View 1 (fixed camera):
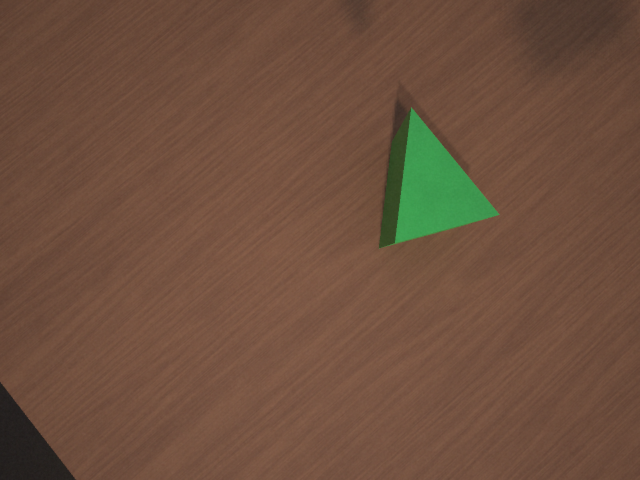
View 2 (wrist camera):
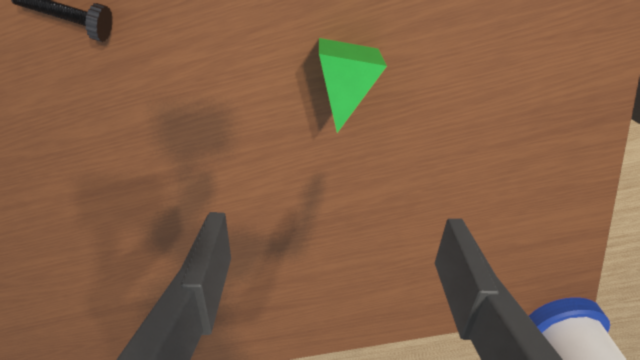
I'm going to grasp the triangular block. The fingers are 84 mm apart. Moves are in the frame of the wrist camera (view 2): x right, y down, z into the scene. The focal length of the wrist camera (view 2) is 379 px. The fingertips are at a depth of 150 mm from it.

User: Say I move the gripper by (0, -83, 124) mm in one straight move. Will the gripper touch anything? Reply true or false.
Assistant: false

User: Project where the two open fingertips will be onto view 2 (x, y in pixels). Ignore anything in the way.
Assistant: (269, 95) and (385, 99)

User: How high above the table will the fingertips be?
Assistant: 25 mm

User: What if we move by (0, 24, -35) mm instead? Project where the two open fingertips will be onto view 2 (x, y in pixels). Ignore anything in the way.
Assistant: (201, 332) and (475, 338)

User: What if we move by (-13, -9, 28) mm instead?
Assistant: (216, 208) and (394, 213)
